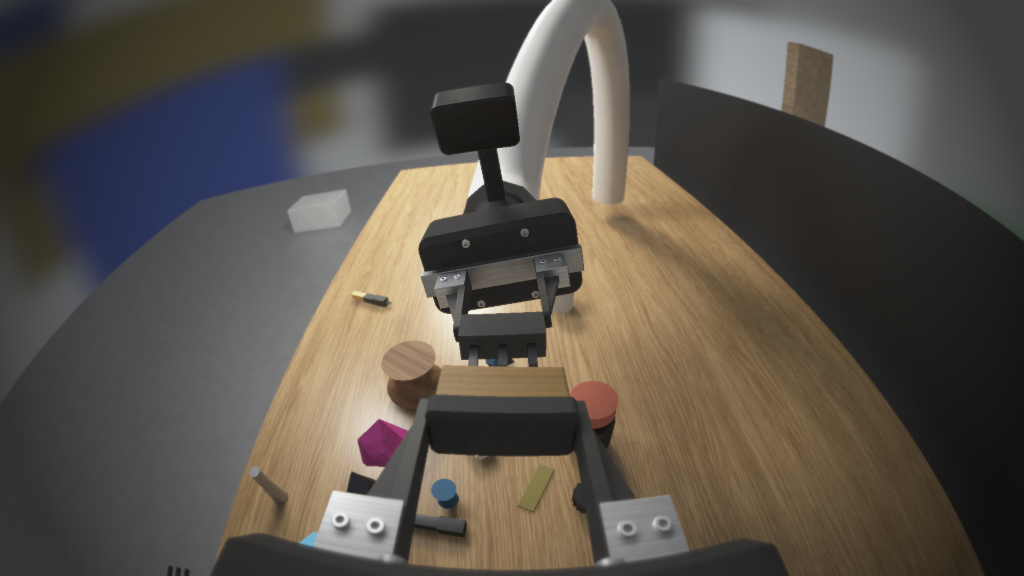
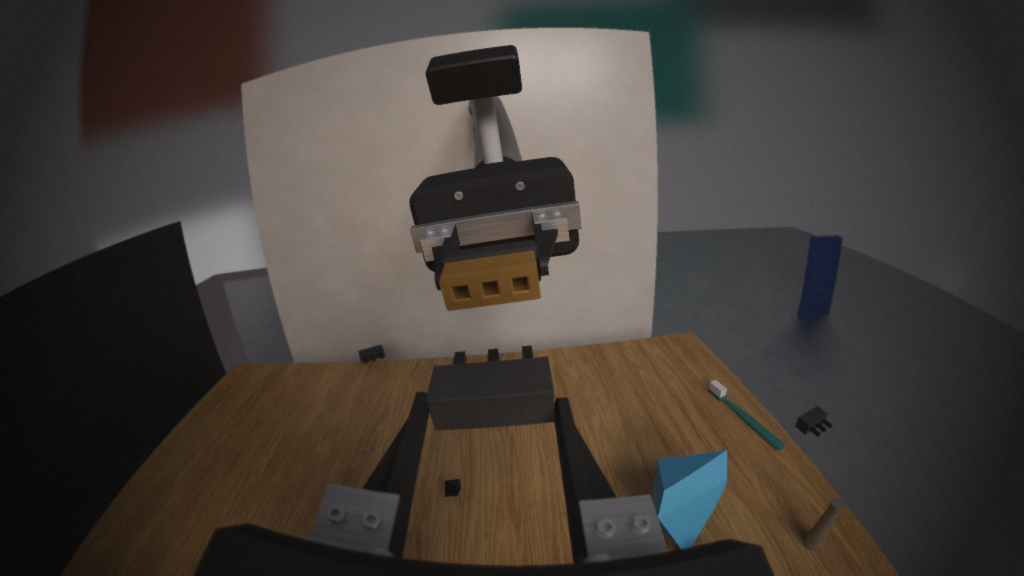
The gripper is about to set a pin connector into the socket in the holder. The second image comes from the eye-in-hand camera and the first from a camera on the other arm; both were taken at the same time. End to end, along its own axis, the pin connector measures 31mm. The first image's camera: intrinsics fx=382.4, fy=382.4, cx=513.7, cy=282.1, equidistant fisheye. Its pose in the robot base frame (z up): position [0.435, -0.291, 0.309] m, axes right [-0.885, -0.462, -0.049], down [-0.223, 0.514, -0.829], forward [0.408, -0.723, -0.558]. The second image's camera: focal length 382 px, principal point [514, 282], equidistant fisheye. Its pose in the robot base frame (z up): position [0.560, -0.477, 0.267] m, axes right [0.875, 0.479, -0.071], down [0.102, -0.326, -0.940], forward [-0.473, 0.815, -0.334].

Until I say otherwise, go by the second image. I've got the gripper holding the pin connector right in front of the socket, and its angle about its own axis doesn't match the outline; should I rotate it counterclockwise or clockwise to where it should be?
Rotate it 3° counterclockwise.
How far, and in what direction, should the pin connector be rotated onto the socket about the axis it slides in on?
3 degrees counterclockwise
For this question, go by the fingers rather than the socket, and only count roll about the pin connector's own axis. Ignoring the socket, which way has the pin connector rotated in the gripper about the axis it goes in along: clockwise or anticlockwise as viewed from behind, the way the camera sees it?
anticlockwise
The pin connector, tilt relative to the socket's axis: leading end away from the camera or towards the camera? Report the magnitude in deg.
4° away
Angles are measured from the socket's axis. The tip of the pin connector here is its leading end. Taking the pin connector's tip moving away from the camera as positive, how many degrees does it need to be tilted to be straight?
-4°
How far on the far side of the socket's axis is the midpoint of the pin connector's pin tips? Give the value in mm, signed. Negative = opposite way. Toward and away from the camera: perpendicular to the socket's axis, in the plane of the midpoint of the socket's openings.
11.7
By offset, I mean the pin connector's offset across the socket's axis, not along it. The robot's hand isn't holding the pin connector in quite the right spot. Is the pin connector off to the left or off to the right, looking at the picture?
It's off to the right.
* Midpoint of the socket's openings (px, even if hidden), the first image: [502, 384]
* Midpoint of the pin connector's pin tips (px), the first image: [503, 368]
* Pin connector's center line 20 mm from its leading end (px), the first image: [502, 338]
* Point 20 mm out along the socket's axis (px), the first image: [503, 350]
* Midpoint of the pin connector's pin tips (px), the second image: [493, 352]
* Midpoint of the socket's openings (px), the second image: [490, 289]
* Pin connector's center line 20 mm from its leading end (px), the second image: [492, 389]
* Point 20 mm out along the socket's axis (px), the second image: [488, 318]
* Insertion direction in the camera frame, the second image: [-0.02, -0.49, 0.87]
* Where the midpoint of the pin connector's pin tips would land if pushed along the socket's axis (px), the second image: [495, 314]
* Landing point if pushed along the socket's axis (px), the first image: [502, 411]
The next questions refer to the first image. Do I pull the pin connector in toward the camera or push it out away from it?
Pull it in toward the camera, 12.0 mm.
